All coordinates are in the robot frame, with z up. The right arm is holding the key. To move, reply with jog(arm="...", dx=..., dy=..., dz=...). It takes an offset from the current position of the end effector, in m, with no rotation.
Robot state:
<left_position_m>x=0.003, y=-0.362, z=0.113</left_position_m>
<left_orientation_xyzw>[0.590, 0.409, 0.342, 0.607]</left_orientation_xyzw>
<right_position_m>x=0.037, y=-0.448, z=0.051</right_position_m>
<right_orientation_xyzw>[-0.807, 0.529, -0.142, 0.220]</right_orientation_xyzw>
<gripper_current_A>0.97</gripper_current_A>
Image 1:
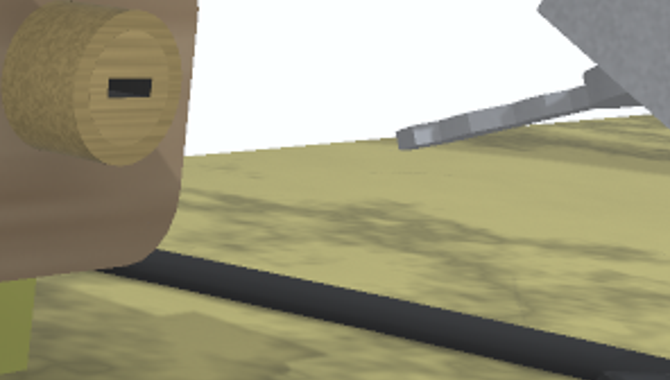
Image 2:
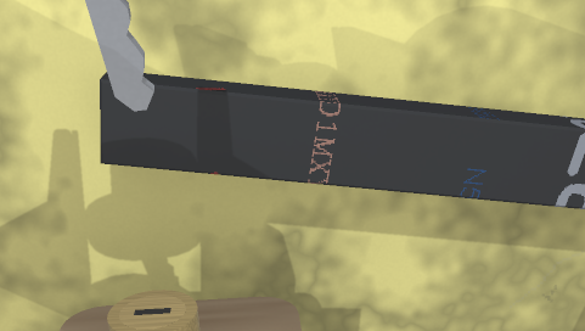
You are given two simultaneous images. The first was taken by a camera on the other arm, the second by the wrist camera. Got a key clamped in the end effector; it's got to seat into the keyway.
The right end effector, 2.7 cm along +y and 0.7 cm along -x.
jog(arm="right", dx=-0.007, dy=0.027, dz=0.000)
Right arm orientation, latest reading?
[-0.807, 0.529, -0.142, 0.220]
